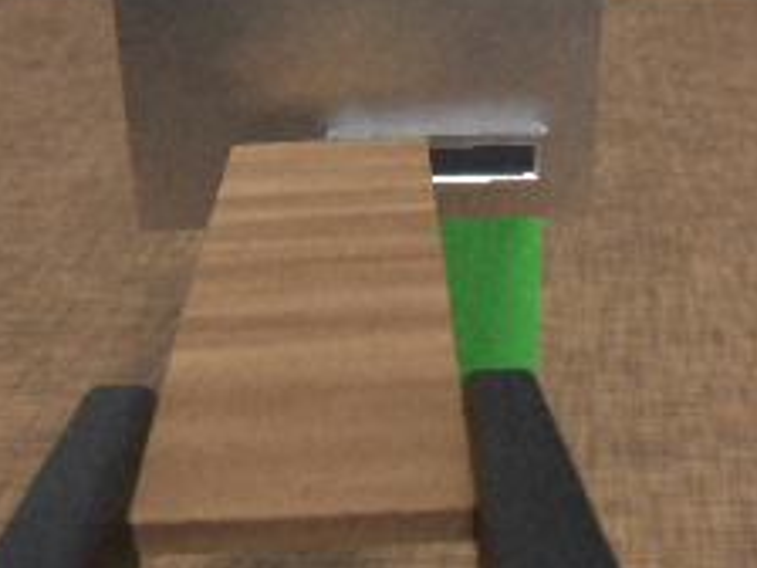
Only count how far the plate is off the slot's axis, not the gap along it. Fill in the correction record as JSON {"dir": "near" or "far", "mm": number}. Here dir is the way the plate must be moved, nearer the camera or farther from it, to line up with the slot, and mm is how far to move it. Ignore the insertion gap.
{"dir": "far", "mm": 3}

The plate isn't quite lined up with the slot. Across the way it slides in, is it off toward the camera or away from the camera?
toward

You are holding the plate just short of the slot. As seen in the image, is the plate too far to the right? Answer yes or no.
No
